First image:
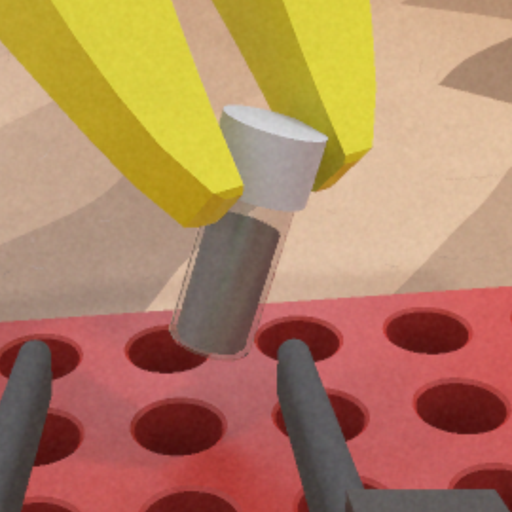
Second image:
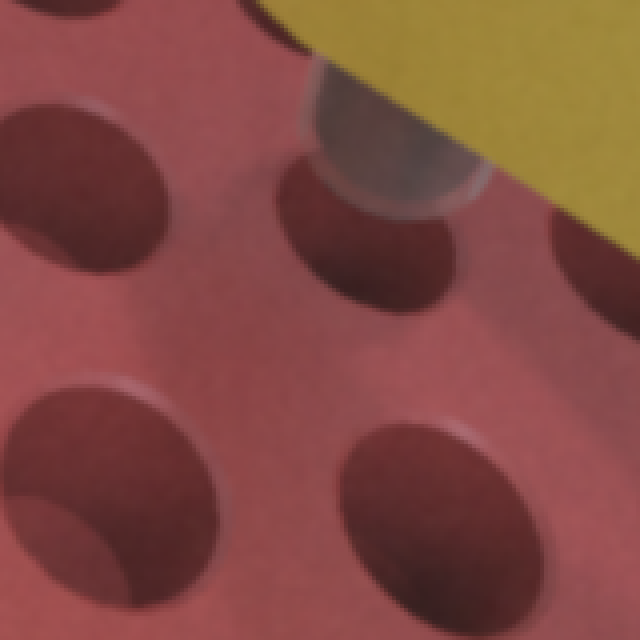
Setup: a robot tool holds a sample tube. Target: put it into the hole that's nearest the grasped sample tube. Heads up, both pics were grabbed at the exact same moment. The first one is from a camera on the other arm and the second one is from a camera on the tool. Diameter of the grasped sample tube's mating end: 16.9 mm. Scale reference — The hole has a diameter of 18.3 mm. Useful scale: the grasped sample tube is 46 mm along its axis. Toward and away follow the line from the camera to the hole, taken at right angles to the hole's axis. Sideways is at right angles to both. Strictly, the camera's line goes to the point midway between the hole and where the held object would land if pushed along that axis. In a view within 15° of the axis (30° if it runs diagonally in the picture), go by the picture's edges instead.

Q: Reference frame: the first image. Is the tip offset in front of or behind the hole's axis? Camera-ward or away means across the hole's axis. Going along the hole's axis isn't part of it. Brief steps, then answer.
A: The first image: tip at [208, 343], hole at [178, 425]
The second image: tip at [395, 135], hole at [370, 222]
Let g be the gap along the axis, d the offset away from the first image's camera, and s the offset to the right in the first image
s ≈ 6.6 mm
In the first image it looks 16.1 mm out along the axis: 0.8 g + 0.6 d - 0.01 s = 16.1
In the second image it looks 7.1 mm out along the axis: 0.72 g - 0.56 d - 0.42 s = 7.1
Solving: g = 17.0 mm, d = 4.3 mm
=> behind
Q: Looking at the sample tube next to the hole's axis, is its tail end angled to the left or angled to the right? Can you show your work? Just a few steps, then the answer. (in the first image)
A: Tip at [208, 343]
30 mm back along its center line: [251, 202]
If it were straight, that would be at [204, 208]
The difference has a component of 47.5 px to the right
At about 5.32 px/mm, that's 47.5 / 5.32 = 8.9 mm
Its tail end leans asin(8.9 / 30) = 17° that way, so its tip points to the left
=> right
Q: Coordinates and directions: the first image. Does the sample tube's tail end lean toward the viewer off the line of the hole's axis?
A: no
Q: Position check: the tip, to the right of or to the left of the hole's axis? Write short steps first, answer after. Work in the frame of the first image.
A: Tip at [208, 343], hole at [178, 425]
Gap along the axis ≈ 17.0 mm
Pushed straight in, it lands at [210, 412]
Its miss has a component of 32.3 px to the right
Scale that way ≈ 4.86 px/mm
Offset = 32.3 / 4.86 = 6.6 mm
=> right
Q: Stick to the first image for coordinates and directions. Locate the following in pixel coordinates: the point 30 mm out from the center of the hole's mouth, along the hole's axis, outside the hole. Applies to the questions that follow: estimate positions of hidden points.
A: [172, 299]
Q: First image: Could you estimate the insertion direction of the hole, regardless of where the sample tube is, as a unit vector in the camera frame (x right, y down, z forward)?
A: [0.05, 0.83, 0.56]
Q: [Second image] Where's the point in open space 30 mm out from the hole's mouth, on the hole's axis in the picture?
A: [529, 17]
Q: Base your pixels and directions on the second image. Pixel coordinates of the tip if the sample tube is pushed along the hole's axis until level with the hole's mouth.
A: [311, 246]
